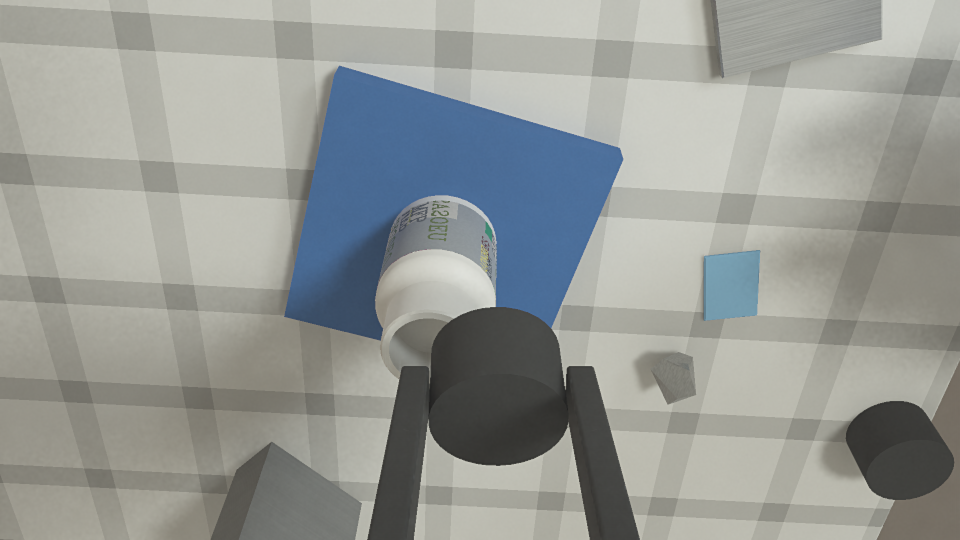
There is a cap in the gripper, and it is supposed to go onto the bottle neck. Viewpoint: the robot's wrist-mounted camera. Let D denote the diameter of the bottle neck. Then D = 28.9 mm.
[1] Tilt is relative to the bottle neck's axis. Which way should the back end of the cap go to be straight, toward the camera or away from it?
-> Toward the camera, by 7°.
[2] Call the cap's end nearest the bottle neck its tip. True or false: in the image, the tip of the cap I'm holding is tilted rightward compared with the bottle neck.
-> False
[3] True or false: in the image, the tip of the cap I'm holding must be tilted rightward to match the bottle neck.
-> True
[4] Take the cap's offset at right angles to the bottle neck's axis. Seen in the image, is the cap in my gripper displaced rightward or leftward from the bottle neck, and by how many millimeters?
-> Rightward, 18 mm
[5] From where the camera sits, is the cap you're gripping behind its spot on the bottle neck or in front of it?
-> In front
